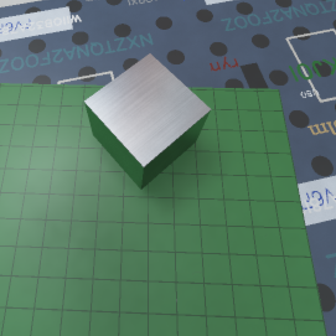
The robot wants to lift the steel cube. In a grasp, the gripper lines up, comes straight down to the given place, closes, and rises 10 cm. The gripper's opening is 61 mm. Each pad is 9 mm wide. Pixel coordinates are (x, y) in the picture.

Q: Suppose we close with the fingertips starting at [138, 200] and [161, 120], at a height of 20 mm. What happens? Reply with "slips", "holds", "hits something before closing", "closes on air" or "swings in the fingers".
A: hits something before closing
